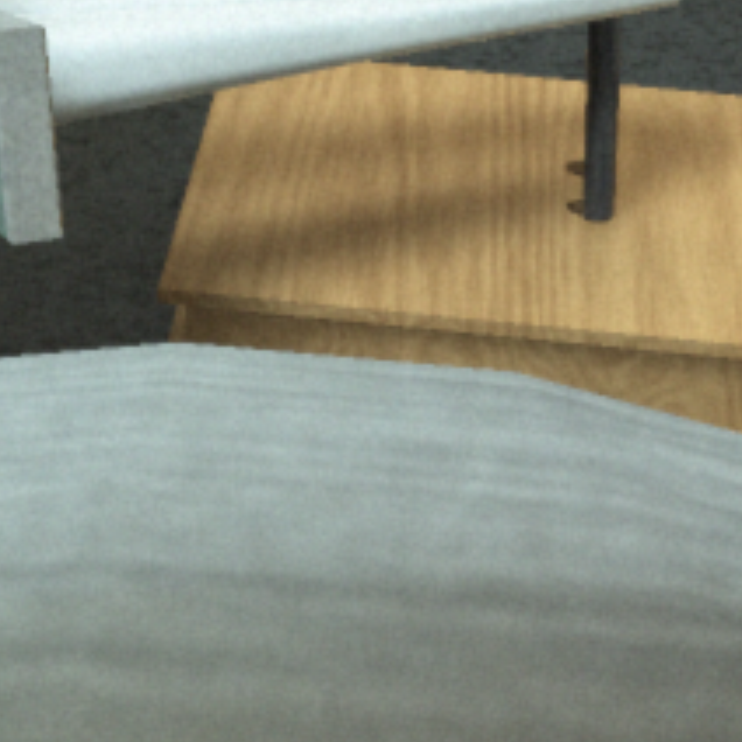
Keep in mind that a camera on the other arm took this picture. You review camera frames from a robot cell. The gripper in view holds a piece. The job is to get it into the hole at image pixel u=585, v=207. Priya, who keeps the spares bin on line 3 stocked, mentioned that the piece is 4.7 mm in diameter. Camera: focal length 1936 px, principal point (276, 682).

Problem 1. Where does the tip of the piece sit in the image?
(597, 218)
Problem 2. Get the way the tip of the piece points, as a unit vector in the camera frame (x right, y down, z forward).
[0.04, 0.89, 0.46]
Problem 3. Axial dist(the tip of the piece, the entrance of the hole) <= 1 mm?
yes
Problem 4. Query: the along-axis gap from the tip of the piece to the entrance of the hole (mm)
0.7
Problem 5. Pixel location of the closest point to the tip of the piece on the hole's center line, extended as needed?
(586, 203)
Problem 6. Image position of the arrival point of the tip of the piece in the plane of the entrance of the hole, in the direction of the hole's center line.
(597, 222)
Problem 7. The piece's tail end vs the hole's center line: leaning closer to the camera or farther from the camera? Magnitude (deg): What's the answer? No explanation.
13° farther
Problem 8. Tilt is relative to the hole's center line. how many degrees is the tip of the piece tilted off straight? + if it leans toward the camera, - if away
+13°
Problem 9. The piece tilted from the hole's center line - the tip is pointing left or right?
right
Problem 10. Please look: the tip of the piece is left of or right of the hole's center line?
right
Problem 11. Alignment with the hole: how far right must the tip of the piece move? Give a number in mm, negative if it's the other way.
-2.1
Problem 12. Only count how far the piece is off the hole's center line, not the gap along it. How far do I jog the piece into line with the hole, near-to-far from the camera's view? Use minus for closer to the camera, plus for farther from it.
+4.5 mm
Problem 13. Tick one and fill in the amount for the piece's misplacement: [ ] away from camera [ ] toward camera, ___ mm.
Toward camera, 4.5 mm
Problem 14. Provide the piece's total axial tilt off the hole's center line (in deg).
15
